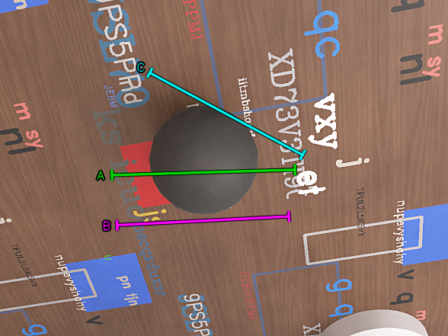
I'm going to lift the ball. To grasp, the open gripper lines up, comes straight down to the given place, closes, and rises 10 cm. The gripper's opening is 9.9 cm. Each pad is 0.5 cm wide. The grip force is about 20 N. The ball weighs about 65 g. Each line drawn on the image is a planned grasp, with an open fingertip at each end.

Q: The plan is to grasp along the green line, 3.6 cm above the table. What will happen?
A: It's held firmly, and lifts cleanly.
